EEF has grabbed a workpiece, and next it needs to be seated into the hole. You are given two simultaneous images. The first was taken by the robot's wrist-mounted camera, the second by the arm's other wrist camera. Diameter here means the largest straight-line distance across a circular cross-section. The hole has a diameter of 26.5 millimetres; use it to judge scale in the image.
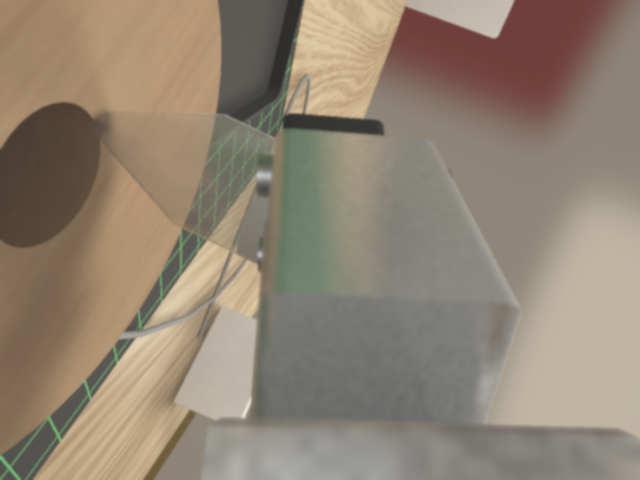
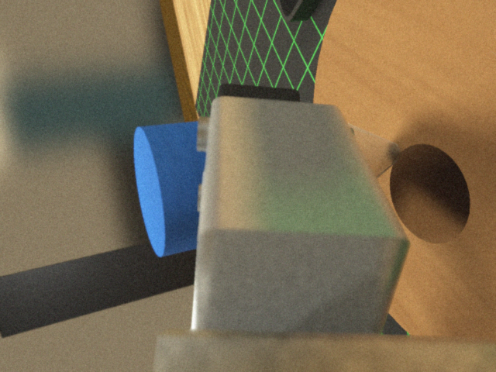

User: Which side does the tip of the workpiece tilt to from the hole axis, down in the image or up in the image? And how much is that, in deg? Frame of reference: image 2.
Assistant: Down, 1°
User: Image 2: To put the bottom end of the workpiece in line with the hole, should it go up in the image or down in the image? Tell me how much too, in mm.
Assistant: Down, 13 mm
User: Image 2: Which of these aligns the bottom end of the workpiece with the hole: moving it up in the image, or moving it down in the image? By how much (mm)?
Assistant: Down, 13 mm
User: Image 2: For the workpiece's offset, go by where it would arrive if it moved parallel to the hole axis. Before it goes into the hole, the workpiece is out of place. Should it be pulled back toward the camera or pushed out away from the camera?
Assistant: Pulled back
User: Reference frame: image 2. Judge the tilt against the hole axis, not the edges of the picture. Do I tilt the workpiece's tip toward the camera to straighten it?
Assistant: Yes.
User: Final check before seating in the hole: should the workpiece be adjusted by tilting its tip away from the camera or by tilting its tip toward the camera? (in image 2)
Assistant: It should be adjusted by tilting its tip 5° toward the camera.
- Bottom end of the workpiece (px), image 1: [105, 124]
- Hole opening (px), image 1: [51, 176]
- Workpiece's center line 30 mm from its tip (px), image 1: [246, 192]
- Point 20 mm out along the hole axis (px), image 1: [155, 219]
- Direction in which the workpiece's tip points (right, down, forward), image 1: [-0.90, -0.43, 0.01]
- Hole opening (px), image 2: [425, 194]
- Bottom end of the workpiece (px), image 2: [392, 152]
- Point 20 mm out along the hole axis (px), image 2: [361, 209]
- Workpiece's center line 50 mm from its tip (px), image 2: [229, 179]
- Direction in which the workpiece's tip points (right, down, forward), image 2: [0.90, -0.16, 0.40]
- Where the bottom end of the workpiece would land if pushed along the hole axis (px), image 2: [393, 152]
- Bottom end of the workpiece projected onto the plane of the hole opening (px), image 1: [103, 123]
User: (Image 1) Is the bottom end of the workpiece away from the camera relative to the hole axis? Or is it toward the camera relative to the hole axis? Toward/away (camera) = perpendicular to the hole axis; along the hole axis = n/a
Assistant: Away
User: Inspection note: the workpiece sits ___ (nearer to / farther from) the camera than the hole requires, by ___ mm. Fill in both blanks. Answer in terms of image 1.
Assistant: Farther from, 8 mm
